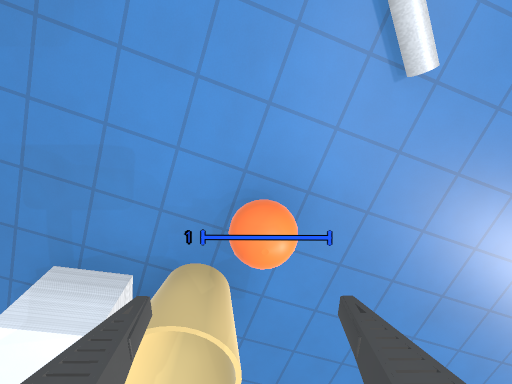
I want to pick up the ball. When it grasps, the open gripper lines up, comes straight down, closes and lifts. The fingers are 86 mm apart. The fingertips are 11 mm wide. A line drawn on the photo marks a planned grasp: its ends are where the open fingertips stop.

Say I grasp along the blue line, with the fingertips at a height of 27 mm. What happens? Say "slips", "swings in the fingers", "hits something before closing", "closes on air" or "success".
success
